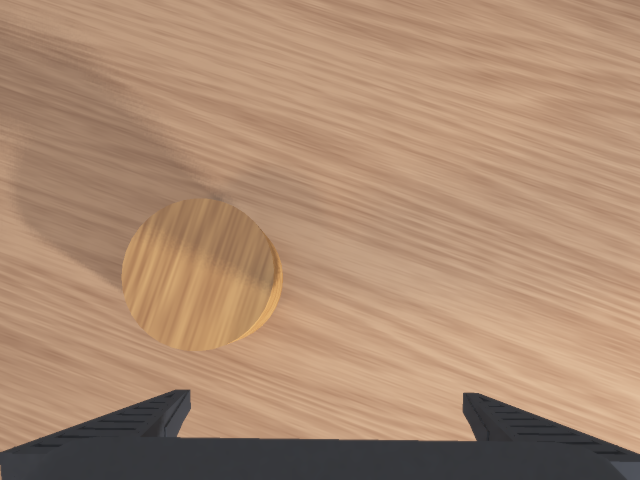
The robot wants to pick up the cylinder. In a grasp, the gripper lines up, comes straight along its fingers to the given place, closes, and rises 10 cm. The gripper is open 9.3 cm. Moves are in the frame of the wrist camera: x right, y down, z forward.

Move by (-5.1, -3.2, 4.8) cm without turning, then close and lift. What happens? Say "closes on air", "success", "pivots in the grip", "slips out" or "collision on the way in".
success

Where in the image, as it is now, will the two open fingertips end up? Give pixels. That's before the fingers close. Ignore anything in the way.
(102, 291) and (313, 293)
